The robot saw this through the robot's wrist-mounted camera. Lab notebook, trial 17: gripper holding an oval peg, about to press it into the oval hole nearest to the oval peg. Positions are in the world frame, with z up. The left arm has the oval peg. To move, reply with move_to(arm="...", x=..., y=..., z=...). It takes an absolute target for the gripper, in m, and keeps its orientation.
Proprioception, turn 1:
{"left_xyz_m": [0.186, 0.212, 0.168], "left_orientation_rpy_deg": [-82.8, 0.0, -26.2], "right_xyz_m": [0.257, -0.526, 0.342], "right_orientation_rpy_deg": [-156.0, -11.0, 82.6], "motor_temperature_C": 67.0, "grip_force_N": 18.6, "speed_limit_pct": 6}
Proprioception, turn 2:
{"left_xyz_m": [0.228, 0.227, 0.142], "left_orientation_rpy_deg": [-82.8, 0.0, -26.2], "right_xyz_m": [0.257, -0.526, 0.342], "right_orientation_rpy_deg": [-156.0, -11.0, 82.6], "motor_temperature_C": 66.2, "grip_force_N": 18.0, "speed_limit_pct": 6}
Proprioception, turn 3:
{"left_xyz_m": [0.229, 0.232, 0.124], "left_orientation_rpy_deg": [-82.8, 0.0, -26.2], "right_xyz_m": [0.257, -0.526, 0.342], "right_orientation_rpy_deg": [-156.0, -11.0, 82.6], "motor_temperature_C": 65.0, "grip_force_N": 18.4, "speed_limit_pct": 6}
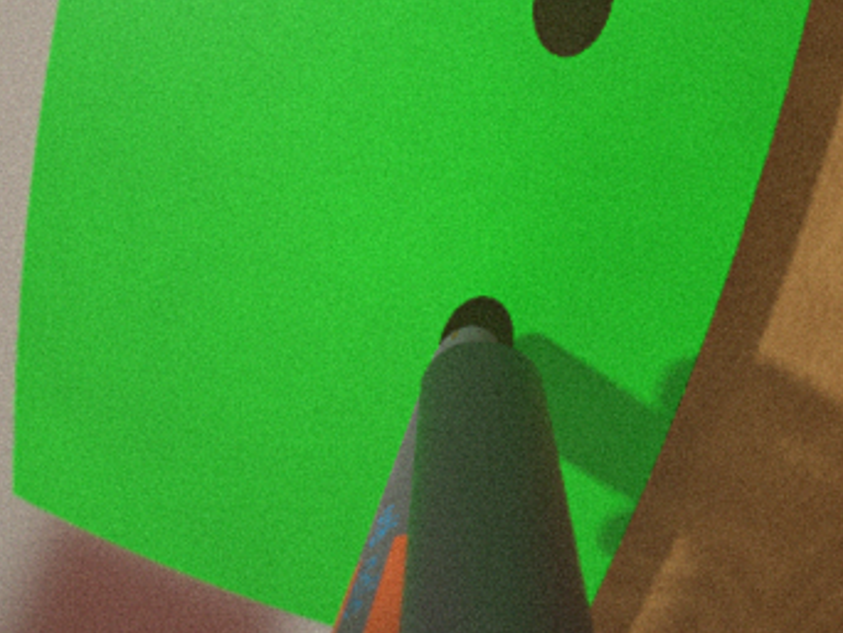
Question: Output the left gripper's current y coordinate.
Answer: 0.232
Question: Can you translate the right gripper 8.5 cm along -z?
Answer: move_to(arm="right", x=0.257, y=-0.526, z=0.257)
